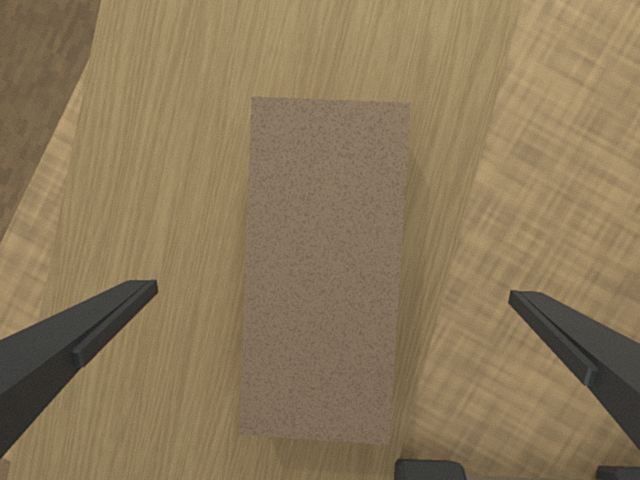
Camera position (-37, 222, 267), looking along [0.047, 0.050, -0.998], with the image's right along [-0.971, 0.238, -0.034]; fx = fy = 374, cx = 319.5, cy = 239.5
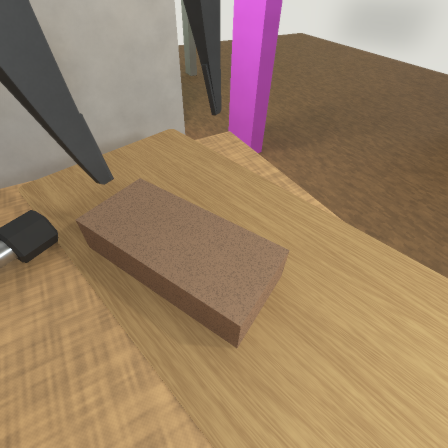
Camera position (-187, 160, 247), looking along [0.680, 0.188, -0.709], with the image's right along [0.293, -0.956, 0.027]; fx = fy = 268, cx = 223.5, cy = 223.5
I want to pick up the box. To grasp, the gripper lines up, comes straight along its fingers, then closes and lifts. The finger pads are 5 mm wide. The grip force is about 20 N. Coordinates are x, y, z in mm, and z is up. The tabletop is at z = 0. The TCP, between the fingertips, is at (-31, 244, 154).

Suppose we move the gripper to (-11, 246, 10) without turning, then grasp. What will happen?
A finger hits the box on the way in.

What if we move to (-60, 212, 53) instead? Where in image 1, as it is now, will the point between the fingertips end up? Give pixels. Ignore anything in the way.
(368, 188)

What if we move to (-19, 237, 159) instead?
(285, 279)

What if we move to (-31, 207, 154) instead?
(301, 173)

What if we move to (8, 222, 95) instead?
(239, 238)

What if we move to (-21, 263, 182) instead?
(308, 400)

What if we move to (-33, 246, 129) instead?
(338, 280)

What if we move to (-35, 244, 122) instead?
(341, 272)

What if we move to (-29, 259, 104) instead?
(335, 301)
